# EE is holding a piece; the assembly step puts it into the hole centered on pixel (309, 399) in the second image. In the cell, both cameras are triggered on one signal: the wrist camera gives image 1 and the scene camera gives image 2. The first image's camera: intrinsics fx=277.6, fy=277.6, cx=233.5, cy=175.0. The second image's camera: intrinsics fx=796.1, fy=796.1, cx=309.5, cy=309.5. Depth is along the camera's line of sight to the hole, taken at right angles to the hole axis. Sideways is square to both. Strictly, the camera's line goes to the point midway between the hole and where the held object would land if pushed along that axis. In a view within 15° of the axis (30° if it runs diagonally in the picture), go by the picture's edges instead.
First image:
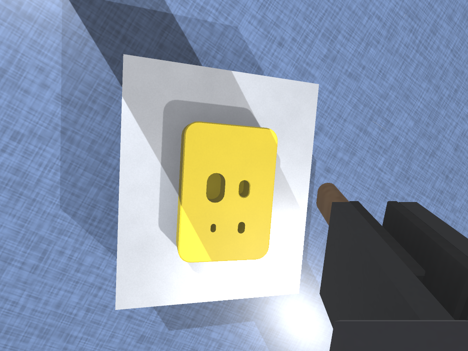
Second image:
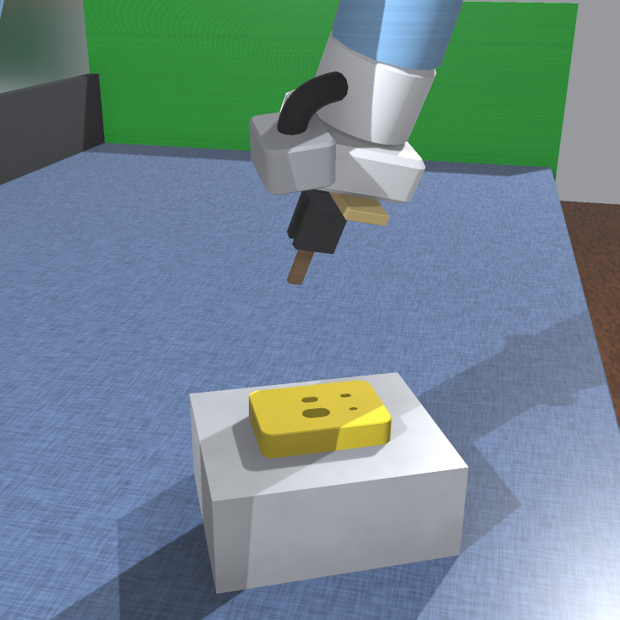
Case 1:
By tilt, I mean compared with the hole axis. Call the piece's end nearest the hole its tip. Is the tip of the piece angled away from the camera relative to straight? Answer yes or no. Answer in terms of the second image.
yes
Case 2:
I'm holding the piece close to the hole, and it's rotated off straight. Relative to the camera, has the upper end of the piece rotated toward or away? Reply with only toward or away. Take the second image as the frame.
toward
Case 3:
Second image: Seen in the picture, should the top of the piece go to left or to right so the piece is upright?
left
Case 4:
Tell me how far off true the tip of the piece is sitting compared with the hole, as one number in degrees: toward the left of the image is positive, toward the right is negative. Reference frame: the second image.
18°
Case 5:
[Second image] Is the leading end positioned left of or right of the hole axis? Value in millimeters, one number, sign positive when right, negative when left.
-9
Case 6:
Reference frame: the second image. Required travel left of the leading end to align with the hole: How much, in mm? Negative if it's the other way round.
-9
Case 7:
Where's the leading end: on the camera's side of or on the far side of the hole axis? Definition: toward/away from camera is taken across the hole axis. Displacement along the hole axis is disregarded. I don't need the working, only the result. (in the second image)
Camera's side
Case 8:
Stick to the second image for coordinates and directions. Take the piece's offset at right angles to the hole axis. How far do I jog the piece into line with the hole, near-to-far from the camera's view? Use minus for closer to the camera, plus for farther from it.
+2 mm
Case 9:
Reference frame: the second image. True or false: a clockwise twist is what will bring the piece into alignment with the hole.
True
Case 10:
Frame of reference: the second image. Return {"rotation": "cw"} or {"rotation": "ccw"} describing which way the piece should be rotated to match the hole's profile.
{"rotation": "cw"}
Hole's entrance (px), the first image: [244, 188]
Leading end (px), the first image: [326, 196]
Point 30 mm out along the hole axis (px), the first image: [263, 198]
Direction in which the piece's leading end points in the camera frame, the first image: [0.00, -0.35, 0.94]
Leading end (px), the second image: [294, 281]
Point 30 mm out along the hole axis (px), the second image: [309, 355]
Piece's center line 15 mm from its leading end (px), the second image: [302, 260]
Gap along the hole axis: 78 mm
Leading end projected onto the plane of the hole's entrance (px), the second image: [294, 401]
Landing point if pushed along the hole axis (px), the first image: [245, 172]
